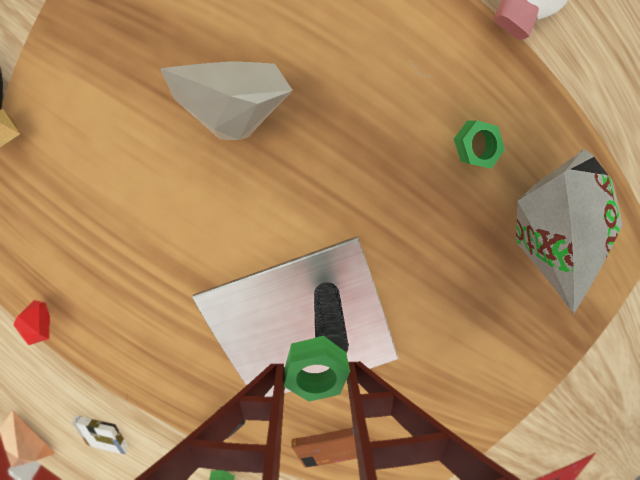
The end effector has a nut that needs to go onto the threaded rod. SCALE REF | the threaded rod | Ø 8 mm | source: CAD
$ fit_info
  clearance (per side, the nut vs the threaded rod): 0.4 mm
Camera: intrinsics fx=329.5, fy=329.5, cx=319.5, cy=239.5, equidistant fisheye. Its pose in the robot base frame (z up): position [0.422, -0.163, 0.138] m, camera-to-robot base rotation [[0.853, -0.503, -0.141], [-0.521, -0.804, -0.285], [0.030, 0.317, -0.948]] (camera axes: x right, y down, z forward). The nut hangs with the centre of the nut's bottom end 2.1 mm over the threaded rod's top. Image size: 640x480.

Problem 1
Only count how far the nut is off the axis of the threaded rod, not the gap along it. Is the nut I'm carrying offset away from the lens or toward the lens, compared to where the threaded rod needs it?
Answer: It's offset away from the lens.

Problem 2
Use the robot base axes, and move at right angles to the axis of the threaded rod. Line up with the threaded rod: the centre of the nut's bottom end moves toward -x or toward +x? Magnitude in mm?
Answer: 4.2 mm +x

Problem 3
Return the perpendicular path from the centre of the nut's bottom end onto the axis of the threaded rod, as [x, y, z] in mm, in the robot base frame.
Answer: [4.2, -0.8, 0.0]

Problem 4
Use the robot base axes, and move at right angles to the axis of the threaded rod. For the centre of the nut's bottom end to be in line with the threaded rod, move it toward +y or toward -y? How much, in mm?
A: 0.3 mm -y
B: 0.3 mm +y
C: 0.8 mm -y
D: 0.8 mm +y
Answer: C

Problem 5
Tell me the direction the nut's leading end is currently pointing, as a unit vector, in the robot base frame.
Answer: [0.00, 0.03, -1.00]

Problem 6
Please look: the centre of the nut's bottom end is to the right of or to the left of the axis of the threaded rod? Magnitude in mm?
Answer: 4.1 mm left

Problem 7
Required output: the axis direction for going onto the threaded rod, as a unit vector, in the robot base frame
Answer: [0.00, 0.00, -1.00]

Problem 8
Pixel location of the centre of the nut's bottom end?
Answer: [315, 359]

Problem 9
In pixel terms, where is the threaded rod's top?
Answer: [332, 348]

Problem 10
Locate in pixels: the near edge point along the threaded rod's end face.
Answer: [331, 335]

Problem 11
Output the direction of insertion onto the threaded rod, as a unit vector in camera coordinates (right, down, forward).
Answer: [-0.03, -0.32, 0.95]

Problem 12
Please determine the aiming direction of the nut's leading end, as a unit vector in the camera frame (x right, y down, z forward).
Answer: [-0.05, -0.34, 0.94]

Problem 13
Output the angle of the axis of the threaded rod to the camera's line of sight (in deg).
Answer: 38

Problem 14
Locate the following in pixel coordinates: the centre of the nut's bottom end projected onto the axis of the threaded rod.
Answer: [332, 354]

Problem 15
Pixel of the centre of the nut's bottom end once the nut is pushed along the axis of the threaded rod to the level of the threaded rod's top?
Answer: [315, 354]
